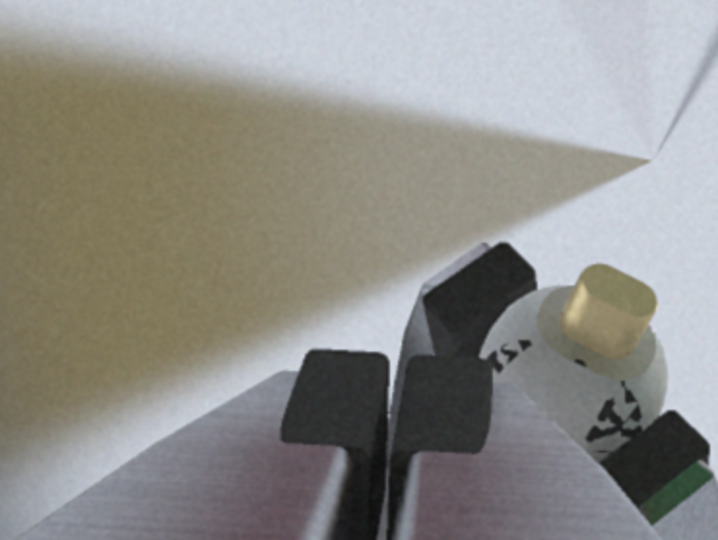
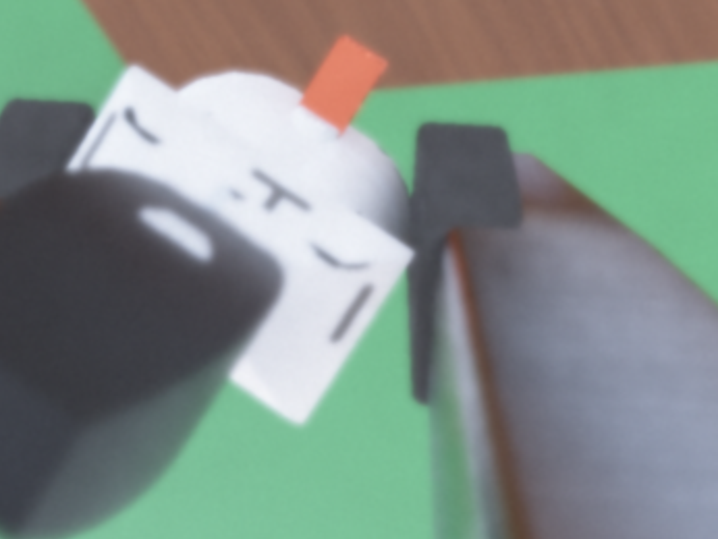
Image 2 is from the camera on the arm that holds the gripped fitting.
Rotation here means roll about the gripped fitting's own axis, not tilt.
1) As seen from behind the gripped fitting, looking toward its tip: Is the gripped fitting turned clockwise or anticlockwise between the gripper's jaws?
clockwise
